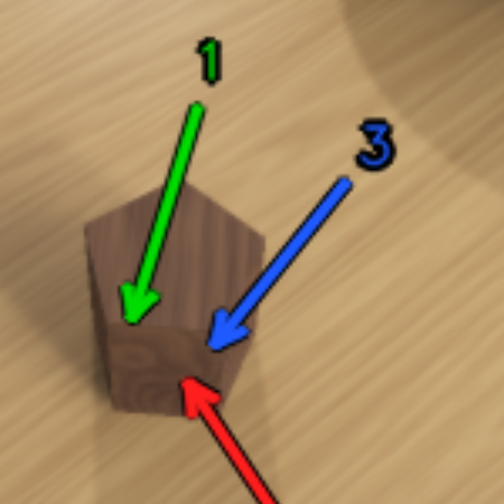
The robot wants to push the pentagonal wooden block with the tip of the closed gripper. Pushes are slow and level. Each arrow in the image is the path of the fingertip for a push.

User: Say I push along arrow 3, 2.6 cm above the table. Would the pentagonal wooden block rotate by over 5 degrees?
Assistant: Yes
